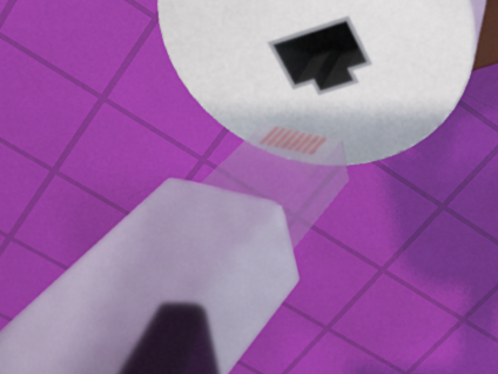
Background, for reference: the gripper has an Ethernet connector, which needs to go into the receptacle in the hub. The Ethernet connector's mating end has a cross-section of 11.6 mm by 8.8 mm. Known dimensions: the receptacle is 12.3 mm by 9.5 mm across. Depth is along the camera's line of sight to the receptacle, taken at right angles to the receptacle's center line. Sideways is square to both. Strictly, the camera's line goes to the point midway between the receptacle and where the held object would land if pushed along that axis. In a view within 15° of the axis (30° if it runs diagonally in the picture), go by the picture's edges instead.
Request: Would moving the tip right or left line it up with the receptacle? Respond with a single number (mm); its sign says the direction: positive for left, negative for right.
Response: +5.0
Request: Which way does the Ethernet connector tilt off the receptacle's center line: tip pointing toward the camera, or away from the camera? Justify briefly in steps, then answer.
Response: Tip at (307, 150)
30 mm back along its center line: (143, 328)
If it were straight, that would be at (221, 316)
The difference has a component of 55.0 px away from the camera
At about 7.43 px/mm, that's 55.0 / 7.43 = 7.4 mm
Its back end leans asin(7.4 / 30) = 14° that way, so its tip points toward the camera
Answer: toward
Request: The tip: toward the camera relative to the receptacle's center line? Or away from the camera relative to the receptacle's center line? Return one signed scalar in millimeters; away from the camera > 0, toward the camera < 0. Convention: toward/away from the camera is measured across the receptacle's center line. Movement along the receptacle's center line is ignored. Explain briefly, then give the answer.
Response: Tip at (307, 150), receptacle at (320, 53)
Gap along the axis ≈ 21.1 mm
Pushed straight in, it lands at (345, 77)
Its miss has a component of 9.2 px away from the camera
Scale that way ≈ 5.7 px/mm
Offset = 9.2 / 5.7 = 1.6 mm
Answer: +1.6
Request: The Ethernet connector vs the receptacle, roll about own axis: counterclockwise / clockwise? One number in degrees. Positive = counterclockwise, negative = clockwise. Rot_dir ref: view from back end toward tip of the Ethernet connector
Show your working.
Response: Across its tip, its midline runs from (269, 142) to (346, 159)
Matched to the receptacle, that would run from (274, 154) to (342, 146)
So it's rolled about 20° clockwise
Answer: -20
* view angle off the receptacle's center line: 30°
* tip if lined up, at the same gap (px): (276, 123)
